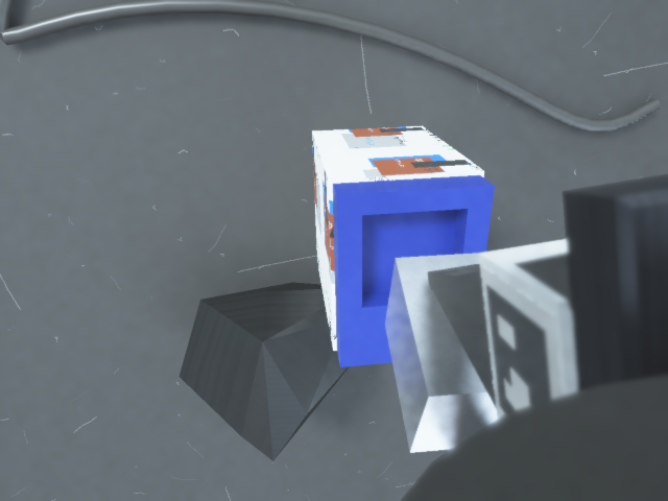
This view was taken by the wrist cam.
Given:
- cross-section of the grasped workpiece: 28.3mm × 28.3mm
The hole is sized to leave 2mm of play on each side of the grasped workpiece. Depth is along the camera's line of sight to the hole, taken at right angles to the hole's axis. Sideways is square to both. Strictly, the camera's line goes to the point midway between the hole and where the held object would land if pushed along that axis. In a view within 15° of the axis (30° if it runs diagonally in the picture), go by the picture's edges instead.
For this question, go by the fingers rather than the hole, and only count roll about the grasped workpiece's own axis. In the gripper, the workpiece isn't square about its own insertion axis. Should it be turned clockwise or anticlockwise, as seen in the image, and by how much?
anticlockwise, 8.6°
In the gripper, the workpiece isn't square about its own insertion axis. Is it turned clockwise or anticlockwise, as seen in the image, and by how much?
clockwise, 8.6°
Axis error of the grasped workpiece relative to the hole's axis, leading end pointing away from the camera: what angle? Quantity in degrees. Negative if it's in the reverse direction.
-17.4
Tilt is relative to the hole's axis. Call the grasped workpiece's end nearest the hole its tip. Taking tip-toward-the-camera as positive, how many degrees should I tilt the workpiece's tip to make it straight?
-17.4 degrees
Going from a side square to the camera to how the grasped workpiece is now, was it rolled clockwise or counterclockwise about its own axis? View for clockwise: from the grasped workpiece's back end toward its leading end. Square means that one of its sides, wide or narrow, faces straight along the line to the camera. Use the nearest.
clockwise
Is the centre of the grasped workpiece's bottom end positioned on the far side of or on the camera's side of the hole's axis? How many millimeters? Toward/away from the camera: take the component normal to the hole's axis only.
camera's side, 1 mm
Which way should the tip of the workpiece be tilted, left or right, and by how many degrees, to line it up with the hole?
Left, 11.3 degrees
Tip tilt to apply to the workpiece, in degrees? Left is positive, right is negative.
+11.3°
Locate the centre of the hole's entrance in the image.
(412, 260)
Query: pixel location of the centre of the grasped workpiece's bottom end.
(441, 290)
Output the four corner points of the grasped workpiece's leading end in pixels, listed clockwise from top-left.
(395, 257), (507, 251), (480, 317), (384, 324)
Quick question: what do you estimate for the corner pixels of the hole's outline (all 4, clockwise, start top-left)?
(362, 215), (467, 208), (458, 299), (361, 307)
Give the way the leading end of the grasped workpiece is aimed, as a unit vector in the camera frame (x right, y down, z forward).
[-0.09, -0.72, 0.68]
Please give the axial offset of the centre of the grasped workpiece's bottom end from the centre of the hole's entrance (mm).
23 mm
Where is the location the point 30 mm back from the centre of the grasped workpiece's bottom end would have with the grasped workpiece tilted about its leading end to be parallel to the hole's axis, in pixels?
(486, 362)
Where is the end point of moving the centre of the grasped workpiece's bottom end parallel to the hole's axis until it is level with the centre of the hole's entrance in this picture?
(418, 252)
